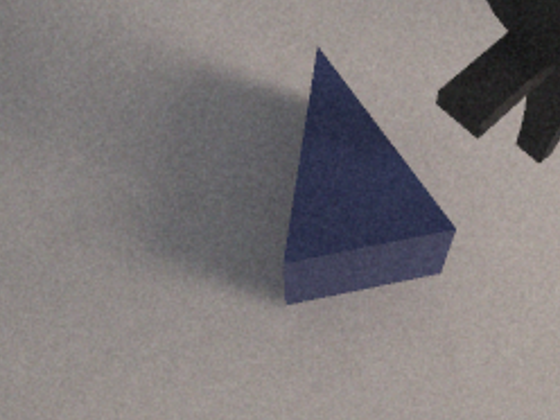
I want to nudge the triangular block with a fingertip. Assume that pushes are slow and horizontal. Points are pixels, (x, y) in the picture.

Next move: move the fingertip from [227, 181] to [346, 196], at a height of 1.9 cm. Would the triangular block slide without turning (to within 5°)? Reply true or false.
true
